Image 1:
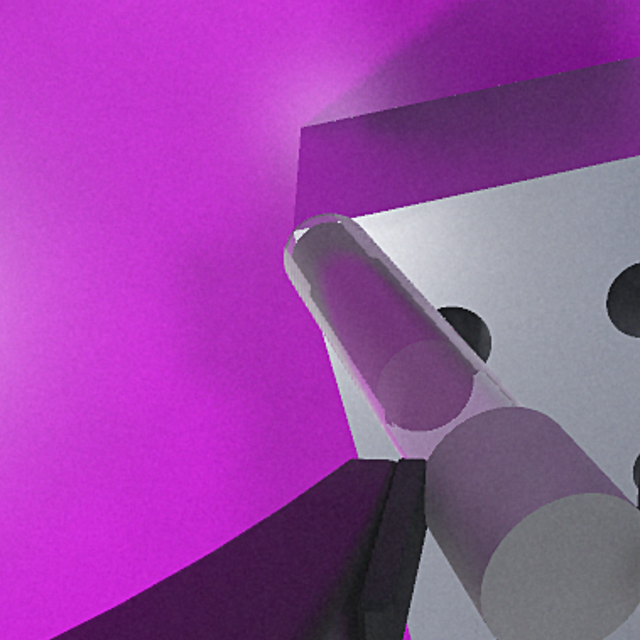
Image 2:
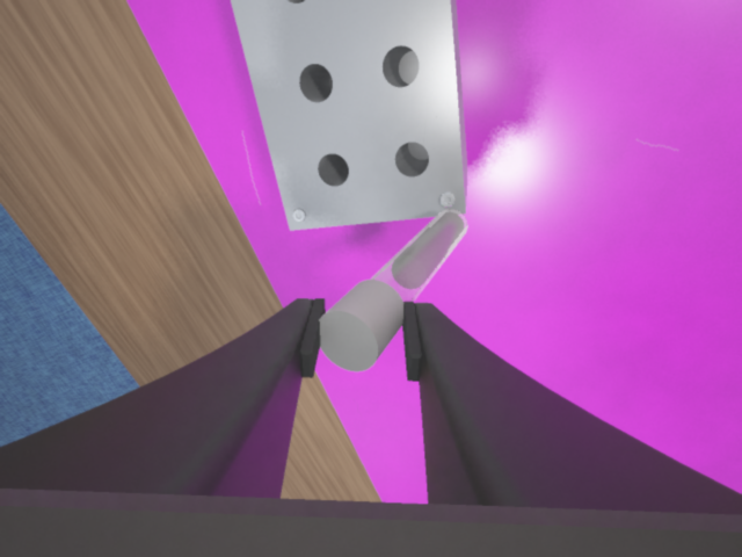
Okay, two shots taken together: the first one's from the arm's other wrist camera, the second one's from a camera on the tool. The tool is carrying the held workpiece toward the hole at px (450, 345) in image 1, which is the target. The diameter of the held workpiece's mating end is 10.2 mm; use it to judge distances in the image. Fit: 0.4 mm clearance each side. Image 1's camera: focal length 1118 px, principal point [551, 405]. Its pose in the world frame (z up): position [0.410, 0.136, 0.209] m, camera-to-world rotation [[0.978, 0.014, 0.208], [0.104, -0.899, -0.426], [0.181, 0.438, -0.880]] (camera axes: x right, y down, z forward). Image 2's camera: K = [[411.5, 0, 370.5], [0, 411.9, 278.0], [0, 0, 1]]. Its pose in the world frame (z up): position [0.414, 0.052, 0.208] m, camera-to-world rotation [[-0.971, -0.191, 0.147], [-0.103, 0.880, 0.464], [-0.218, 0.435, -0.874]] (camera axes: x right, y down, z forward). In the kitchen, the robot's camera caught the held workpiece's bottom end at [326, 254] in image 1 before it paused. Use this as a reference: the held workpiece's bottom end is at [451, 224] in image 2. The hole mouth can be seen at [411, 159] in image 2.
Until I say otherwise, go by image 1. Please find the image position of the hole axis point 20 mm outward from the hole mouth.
[467, 412]
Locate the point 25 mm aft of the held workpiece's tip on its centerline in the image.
[385, 332]
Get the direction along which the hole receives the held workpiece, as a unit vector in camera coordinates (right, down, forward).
[-0.18, -0.44, 0.88]
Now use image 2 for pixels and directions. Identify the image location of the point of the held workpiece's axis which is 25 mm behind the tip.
[426, 252]
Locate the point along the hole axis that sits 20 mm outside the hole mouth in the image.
[402, 172]
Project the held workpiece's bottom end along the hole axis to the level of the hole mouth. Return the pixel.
[453, 213]
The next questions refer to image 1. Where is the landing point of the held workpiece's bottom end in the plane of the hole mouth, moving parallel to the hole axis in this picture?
[326, 227]
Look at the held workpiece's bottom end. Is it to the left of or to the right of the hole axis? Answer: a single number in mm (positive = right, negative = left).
-13.2
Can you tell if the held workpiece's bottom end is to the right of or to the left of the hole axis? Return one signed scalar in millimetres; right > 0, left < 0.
-13.2
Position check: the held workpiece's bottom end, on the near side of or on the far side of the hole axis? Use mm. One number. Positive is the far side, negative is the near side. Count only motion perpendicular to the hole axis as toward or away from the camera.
-18.1
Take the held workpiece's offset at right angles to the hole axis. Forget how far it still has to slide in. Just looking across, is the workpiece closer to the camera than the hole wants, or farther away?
closer
